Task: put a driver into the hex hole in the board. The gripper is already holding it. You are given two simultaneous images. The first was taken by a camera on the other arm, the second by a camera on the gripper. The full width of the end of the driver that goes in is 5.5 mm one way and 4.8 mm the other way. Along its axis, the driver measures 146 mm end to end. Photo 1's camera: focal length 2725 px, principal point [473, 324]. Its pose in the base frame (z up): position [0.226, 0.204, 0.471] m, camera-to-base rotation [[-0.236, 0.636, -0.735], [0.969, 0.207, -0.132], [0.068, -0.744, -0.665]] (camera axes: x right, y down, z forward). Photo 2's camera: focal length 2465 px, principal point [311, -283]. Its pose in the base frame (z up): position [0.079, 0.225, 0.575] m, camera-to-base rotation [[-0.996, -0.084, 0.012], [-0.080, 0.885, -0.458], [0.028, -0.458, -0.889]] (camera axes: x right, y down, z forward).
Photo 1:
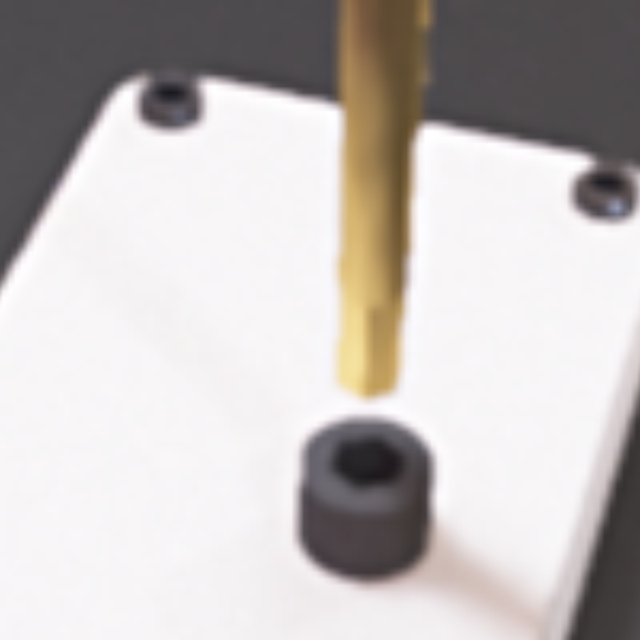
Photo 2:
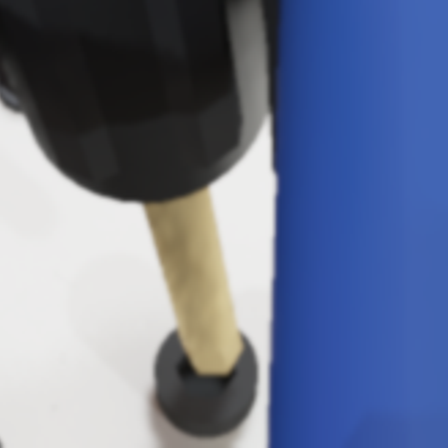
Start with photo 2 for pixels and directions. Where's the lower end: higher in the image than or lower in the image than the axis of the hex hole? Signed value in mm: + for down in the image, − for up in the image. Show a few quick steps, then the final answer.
Lower end at [213, 349], hex hole at [206, 369]
Gap along the axis ≈ 7.3 mm
Pushed straight in, it lands at [214, 366]
Its miss has a component of 3.7 px up in the image
Scale that way ≈ 10.21 px/mm
Offset = 3.7 / 10.21 = 0.4 mm
=> -0.4
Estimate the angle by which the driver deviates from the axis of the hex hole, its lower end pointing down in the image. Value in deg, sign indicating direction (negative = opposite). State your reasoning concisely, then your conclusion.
Lower end at [213, 349]
50 mm back along its center line: [176, 199]
If it were straight, that would be at [209, 202]
The difference has a component of 3.1 px up in the image
At about 12.52 px/mm, that's 3.1 / 12.52 = 0.2 mm
Its back end leans asin(0.2 / 50) = 0° that way
=> 0
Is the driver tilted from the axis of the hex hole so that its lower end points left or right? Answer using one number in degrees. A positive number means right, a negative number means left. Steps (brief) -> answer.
Lower end at [213, 349]
50 mm back along its center line: [176, 199]
If it were straight, that would be at [209, 202]
The difference has a component of 32.4 px left
At about 12.87 px/mm, that's 32.4 / 12.87 = 2.5 mm
Its back end leans asin(2.5 / 50) = 3° that way, so its lower end points right
=> 3
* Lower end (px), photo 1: [369, 381]
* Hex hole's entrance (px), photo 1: [367, 461]
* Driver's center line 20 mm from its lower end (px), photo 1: [377, 172]
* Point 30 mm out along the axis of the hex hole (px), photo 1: [387, 140]
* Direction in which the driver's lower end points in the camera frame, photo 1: [-0.06, 0.71, 0.70]
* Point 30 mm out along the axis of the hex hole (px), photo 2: [202, 294]
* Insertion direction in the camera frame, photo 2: [-0.03, 0.46, 0.89]
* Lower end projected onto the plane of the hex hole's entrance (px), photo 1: [364, 453]
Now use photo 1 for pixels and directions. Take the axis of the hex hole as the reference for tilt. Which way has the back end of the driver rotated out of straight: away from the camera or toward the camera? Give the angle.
Toward the camera, 3°
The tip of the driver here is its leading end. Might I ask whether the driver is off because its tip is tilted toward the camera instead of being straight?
No
